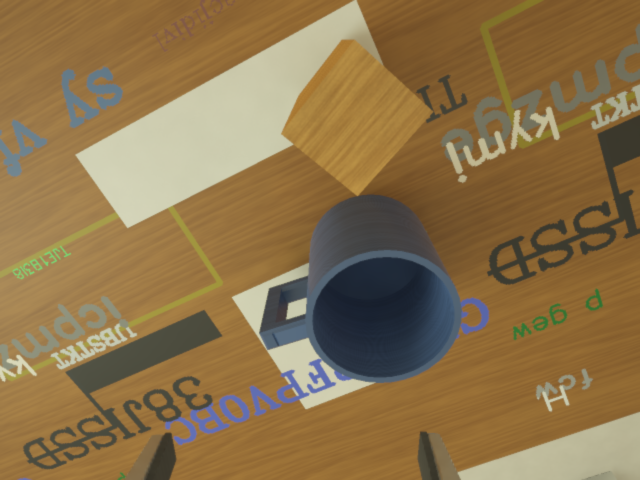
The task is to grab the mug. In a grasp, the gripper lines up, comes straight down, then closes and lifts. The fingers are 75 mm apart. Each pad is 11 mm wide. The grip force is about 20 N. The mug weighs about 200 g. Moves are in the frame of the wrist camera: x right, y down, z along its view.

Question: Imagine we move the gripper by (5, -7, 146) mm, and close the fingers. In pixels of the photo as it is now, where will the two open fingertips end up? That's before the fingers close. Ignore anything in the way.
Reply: (255, 330) and (376, 329)

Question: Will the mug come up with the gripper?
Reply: No.

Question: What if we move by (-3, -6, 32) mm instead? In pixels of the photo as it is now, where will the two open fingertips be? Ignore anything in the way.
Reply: (192, 392) and (391, 391)

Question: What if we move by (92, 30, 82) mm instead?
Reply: (417, 433) and (572, 432)

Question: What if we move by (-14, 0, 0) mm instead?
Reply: (130, 445) and (373, 444)

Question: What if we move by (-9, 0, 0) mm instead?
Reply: (145, 445) and (389, 444)

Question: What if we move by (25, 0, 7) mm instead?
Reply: (258, 435) and (490, 434)
